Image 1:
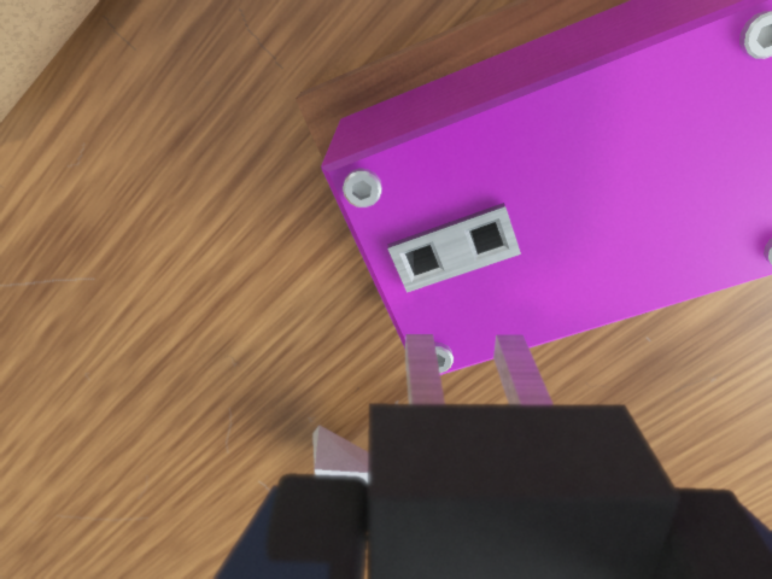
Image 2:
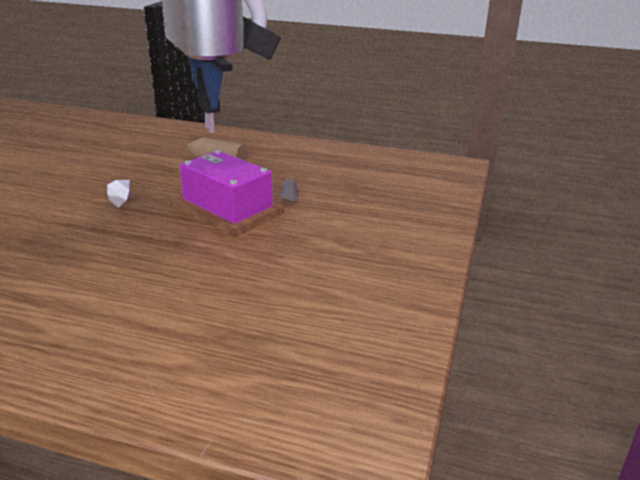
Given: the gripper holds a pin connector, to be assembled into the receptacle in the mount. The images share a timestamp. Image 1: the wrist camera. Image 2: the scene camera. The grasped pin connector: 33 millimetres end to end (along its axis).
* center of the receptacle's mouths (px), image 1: (454, 251)
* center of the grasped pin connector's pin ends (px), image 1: (463, 346)
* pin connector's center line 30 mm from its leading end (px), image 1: (508, 524)
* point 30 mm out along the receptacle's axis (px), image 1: (470, 347)
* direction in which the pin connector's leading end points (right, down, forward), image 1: [-0.02, -0.44, 0.90]
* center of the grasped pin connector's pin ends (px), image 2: (209, 129)
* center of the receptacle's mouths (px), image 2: (212, 158)
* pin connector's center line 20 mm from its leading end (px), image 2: (209, 109)
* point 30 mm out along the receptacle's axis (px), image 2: (210, 128)
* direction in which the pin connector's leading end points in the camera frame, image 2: [-0.07, 0.85, 0.52]
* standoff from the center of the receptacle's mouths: 29.0 mm
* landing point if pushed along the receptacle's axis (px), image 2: (211, 158)
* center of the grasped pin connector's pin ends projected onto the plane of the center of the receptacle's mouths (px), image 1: (449, 253)

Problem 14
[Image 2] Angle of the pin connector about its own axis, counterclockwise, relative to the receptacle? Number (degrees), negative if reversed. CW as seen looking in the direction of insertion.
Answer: -23

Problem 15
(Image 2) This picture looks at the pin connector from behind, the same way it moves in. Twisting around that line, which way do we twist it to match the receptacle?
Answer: Counterclockwise.

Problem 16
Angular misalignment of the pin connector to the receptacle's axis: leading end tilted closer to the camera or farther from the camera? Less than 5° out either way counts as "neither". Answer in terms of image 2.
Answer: neither

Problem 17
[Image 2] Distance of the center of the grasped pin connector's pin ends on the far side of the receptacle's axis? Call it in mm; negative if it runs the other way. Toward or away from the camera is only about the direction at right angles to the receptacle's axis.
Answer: 0.7

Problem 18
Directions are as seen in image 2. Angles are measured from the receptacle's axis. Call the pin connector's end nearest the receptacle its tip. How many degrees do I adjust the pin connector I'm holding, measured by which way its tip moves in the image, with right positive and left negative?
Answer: 3°

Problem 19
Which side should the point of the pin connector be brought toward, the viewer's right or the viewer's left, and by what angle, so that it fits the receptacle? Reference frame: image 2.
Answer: The viewer's right, 3°

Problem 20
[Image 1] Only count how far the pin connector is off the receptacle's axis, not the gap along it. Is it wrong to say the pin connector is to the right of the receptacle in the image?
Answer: Yes

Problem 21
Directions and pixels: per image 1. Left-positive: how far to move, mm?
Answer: -0.9 mm
